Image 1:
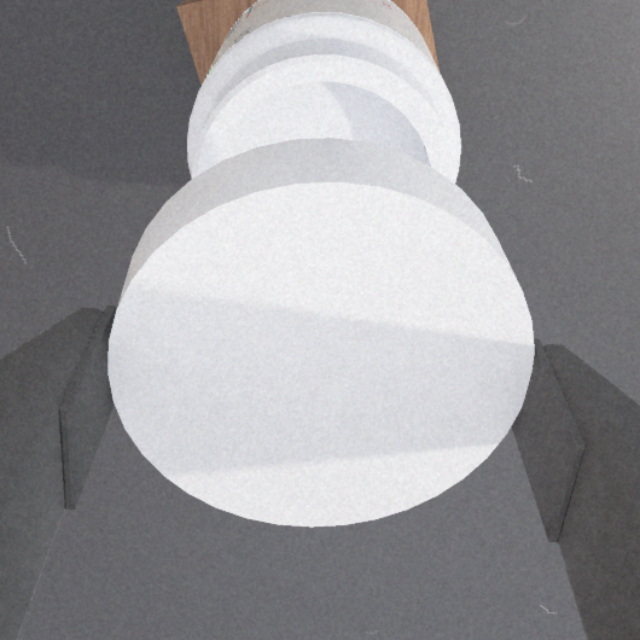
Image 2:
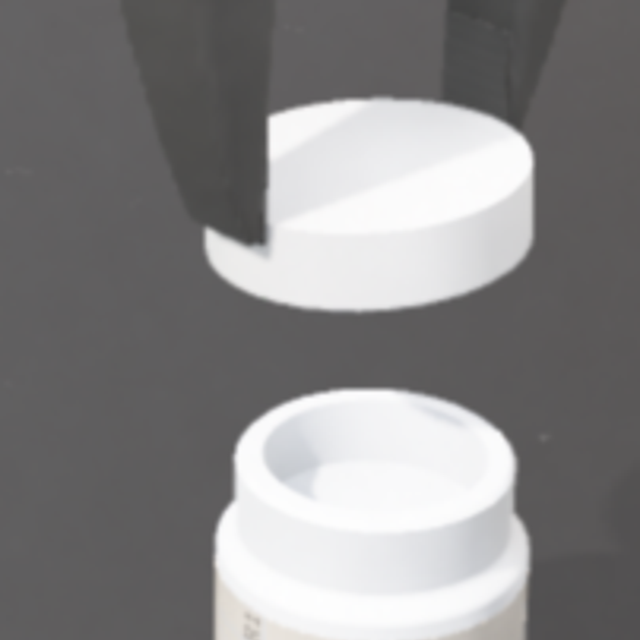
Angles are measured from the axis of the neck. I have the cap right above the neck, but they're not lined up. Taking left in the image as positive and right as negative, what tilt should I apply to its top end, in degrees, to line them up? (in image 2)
-4°

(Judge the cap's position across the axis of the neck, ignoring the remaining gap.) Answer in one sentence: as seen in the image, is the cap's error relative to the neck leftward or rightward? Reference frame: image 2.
Its error is leftward.

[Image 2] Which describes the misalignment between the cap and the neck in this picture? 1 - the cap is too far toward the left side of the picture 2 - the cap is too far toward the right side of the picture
1

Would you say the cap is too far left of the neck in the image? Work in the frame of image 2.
Yes

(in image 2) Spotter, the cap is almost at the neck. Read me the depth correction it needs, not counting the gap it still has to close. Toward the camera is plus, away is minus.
+2.9 mm

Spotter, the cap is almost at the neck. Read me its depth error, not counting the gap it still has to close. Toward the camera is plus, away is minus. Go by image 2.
-2.9 mm
